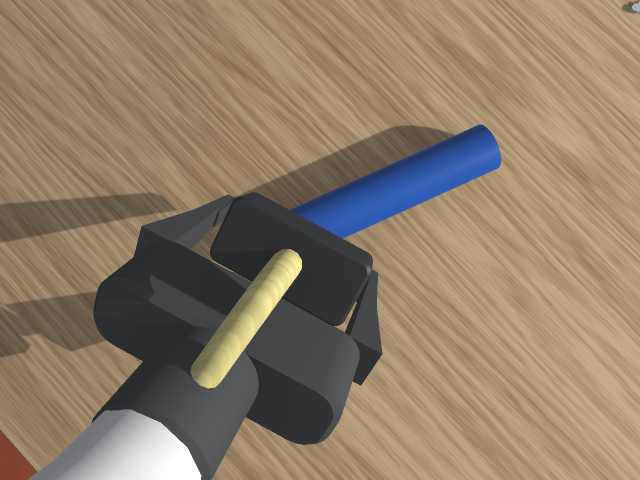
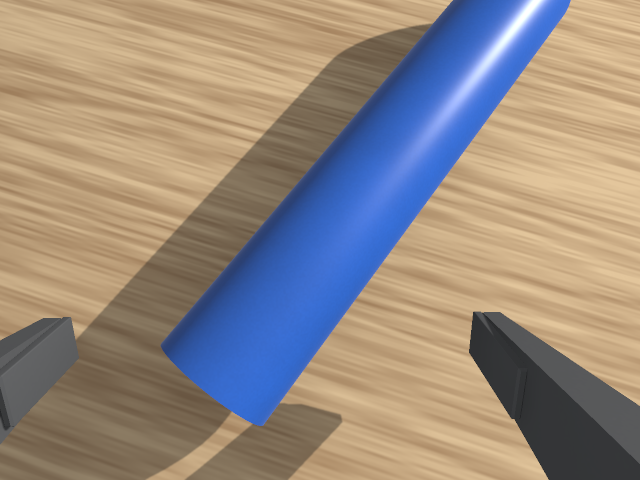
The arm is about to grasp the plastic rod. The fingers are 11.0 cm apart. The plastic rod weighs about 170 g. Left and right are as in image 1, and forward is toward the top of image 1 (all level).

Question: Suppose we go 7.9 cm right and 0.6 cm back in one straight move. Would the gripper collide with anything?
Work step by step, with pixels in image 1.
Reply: Path of the gripper's tip: (299, 239) to (407, 247)
Height above the table: 2.4 cm to 2.4 cm
After 3.2 cm, a finger hits the plastic rod at (271, 218).
Answer: Yes.
